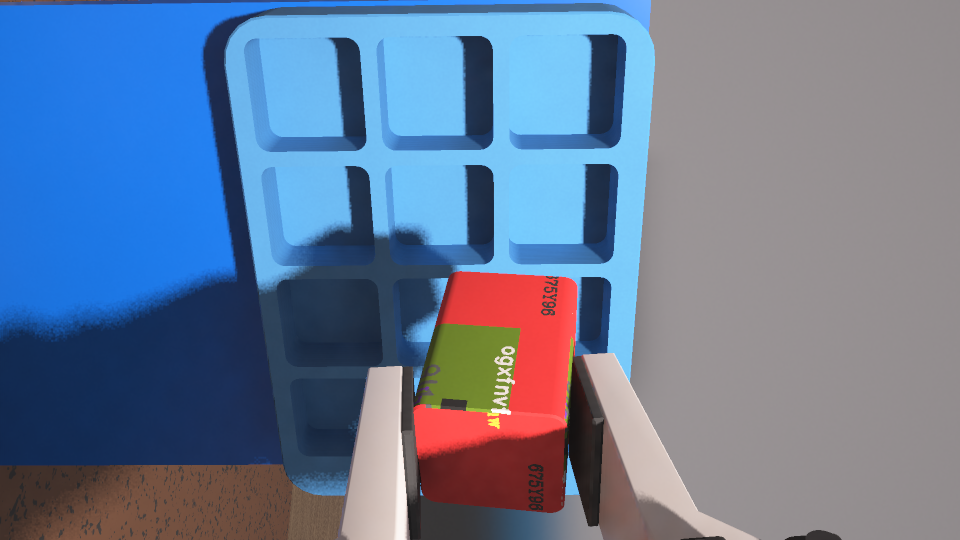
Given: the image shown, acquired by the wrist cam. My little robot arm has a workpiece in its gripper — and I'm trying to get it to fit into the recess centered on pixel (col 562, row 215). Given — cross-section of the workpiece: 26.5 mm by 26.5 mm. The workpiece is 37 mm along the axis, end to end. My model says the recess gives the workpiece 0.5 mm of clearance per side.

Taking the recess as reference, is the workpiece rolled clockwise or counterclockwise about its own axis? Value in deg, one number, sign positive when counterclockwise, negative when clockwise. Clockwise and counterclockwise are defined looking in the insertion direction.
0.7
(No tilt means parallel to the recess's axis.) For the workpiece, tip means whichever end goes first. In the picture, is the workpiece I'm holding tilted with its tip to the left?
No
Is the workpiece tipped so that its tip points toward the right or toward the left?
Its tip points toward the right.
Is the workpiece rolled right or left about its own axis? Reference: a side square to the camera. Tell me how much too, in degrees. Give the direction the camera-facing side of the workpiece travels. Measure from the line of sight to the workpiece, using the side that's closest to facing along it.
Left, 8.0°
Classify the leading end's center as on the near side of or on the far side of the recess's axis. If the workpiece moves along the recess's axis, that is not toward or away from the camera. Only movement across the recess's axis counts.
Far side
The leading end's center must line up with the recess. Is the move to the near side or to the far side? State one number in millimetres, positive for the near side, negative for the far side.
5.0
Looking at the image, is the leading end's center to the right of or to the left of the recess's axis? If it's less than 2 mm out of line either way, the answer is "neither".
Left
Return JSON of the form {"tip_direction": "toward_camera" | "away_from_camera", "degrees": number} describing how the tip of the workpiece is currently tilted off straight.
{"tip_direction": "toward_camera", "degrees": 11.6}
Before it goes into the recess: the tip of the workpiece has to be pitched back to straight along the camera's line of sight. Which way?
Away from the lens
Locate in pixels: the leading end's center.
(513, 322)
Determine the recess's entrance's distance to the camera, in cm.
20.7 cm
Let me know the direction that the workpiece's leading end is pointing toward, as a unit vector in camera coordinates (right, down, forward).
[0.14, -0.61, 0.78]
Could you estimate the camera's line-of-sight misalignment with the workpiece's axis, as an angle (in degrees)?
41.9°
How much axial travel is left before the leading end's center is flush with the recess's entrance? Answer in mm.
44.2 mm
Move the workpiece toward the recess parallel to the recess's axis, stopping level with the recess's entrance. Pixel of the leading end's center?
(508, 241)
